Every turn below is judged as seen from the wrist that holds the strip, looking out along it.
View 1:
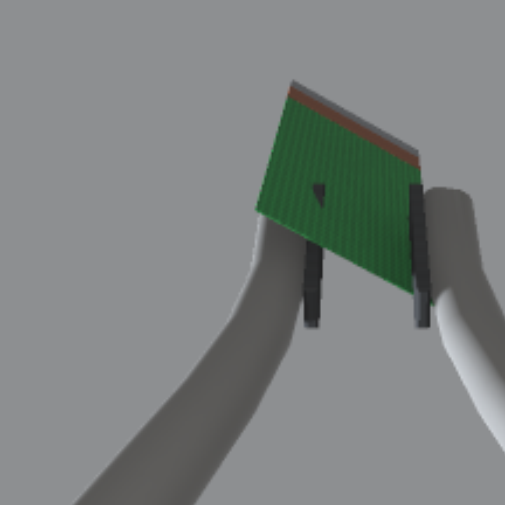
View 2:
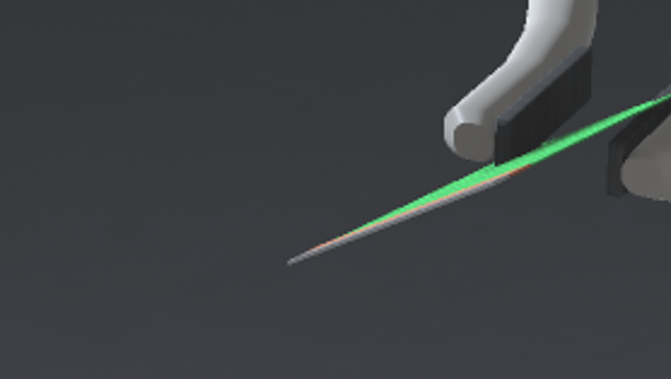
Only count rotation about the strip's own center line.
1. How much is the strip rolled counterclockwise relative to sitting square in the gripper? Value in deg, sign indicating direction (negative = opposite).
-31
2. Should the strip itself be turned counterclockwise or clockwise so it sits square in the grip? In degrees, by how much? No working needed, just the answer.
counterclockwise, 31°
